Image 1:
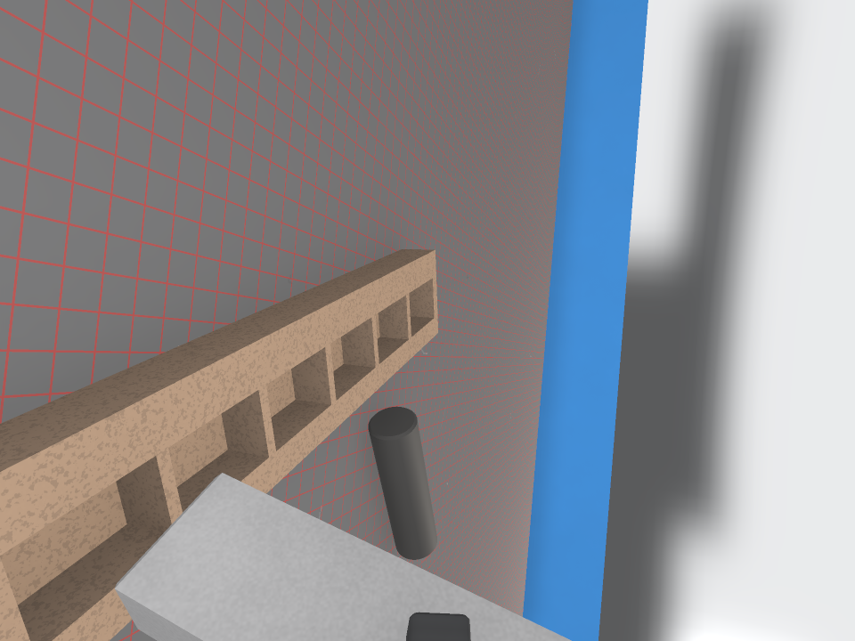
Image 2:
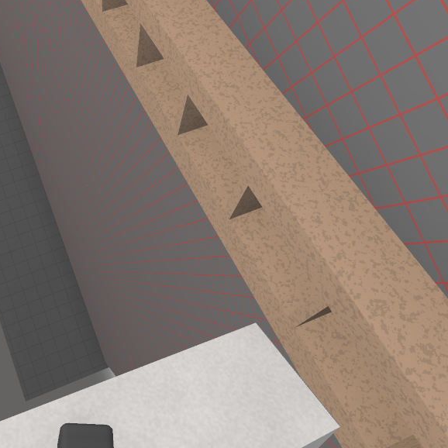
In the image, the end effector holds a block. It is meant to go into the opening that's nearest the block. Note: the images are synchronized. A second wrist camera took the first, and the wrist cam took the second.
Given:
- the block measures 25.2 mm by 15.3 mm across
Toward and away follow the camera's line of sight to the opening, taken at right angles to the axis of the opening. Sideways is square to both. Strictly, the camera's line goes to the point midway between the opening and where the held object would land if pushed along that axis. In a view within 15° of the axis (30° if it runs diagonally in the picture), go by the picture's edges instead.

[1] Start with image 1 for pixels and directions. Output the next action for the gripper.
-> Swing the block's tail end 10° toward the top of the picture and 11° to the near side, pivoting on its tip. Twist it 16° clockwise, as seen from its tail end. Move the block 3.5 mm toward the bottom of the picture and 2.7 mm to the near side. Then slide it straight in.
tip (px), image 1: (177, 544)
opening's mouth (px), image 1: (101, 544)
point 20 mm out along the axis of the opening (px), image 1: (183, 569)
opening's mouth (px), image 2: (350, 381)
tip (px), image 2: (284, 386)
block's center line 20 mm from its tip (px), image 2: (214, 418)
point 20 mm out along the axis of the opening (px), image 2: (274, 415)
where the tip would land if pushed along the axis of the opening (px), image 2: (337, 362)
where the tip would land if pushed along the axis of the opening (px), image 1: (121, 529)
